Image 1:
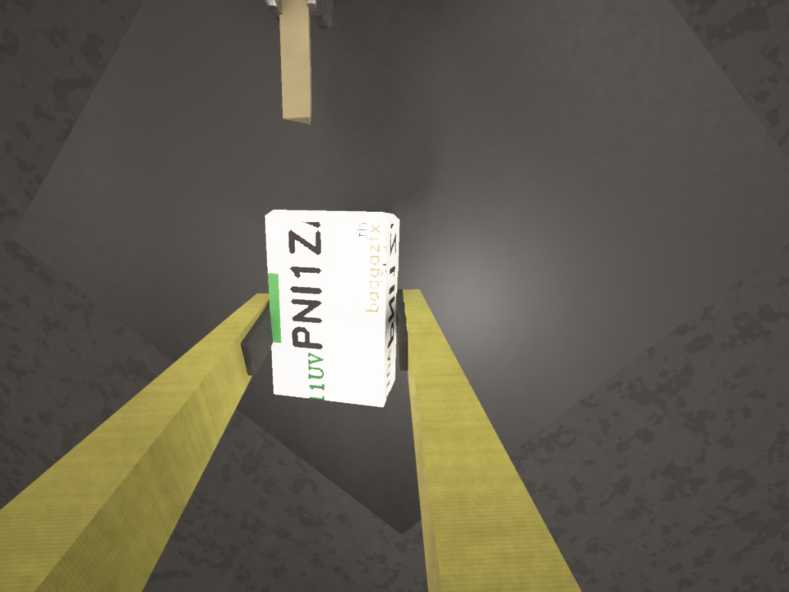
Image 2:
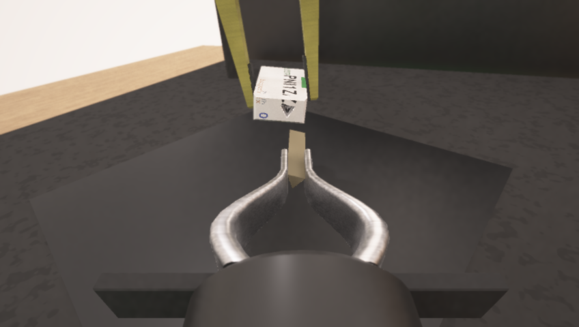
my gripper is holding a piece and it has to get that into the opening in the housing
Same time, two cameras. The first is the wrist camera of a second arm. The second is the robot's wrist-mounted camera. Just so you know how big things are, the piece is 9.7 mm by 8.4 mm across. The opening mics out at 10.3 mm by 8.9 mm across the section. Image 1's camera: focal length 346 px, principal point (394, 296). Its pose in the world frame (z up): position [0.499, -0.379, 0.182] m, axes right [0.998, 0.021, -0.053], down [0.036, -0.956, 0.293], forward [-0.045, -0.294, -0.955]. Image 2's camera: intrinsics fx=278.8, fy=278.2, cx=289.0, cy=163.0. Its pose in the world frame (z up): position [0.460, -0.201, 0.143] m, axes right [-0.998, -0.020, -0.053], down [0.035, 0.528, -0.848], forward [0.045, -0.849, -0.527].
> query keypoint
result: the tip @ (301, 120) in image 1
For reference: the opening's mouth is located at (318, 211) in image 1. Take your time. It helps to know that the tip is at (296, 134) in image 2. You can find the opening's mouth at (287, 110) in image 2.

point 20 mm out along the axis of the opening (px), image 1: (317, 143)
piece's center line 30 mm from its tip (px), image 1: (299, 7)
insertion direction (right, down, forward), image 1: [-0.03, 0.98, 0.20]
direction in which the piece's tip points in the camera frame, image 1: [-0.04, 0.97, 0.24]
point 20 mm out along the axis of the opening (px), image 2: (286, 124)
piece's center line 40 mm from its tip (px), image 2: (295, 173)
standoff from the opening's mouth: 27.5 mm
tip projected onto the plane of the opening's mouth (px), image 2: (296, 114)
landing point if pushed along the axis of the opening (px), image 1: (304, 211)
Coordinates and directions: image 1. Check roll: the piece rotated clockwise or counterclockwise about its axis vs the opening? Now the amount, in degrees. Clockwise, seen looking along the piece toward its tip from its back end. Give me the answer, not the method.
clockwise, 9°
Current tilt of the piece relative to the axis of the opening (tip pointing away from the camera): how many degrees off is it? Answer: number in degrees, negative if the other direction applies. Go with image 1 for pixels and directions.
+2
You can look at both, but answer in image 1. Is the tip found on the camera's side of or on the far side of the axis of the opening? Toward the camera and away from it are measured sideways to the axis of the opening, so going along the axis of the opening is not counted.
far side
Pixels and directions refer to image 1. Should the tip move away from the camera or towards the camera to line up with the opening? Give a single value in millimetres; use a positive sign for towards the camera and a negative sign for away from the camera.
+5.3
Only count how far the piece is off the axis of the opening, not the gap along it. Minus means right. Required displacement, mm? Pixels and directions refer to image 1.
-4.5 mm
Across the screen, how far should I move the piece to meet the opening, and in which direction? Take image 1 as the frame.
4.5 mm to the right
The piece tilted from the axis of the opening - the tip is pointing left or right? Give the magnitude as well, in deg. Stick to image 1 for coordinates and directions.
0°
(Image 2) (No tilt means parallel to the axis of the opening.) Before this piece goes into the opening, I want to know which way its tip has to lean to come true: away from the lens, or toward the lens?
Toward the lens
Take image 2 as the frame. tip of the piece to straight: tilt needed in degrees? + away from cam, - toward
-2°
